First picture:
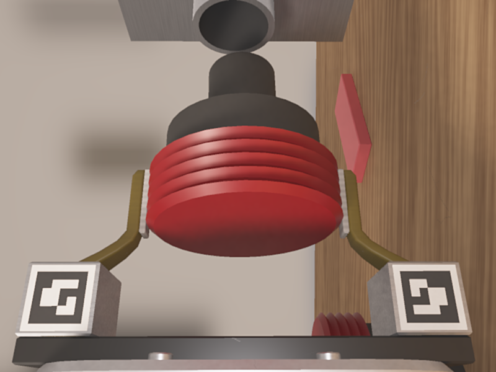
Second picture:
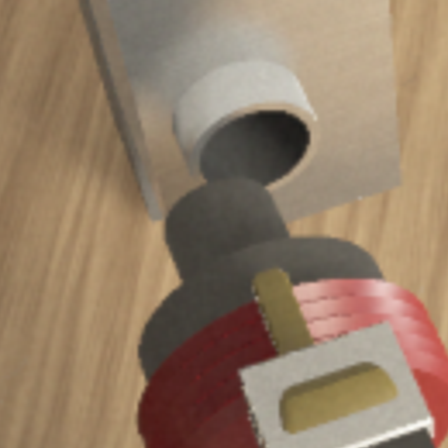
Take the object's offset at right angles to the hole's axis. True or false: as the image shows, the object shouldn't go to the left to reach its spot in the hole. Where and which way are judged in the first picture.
False
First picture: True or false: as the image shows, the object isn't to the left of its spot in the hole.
True
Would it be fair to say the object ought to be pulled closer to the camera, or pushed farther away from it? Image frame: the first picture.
pulled
